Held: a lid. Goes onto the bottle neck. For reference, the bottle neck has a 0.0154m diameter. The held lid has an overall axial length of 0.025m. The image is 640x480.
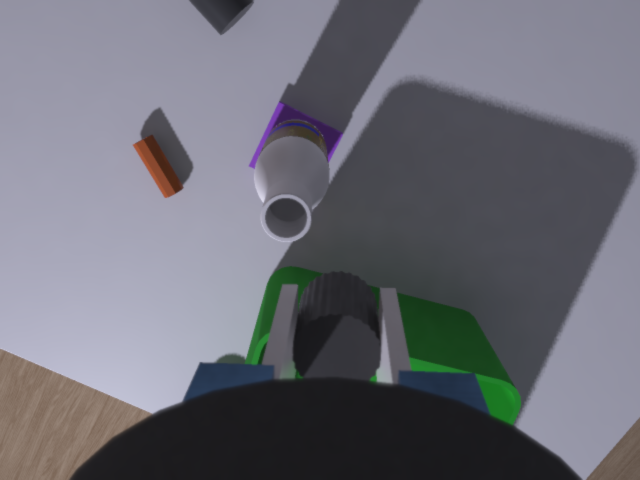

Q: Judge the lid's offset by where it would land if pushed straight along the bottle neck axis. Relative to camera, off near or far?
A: Far

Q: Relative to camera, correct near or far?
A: Near

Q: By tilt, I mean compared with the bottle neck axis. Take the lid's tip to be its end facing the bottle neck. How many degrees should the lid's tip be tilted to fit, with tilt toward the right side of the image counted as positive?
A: -3.4°

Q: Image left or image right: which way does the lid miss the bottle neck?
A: Image right

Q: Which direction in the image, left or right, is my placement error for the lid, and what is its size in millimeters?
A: Right, 15.0 mm
